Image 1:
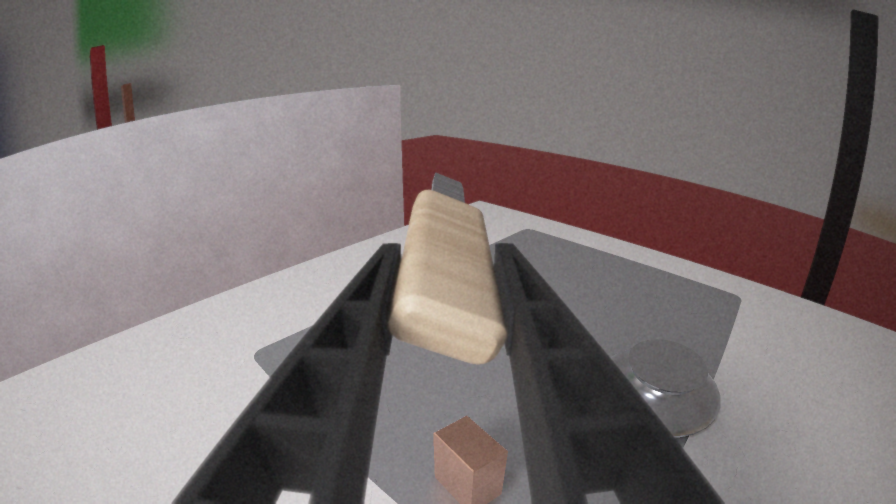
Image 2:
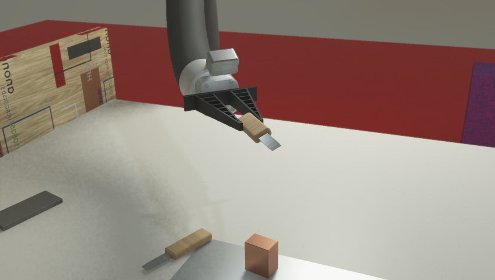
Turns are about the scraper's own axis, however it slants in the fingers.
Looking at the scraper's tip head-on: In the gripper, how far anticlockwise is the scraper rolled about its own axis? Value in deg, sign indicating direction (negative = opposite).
22.8
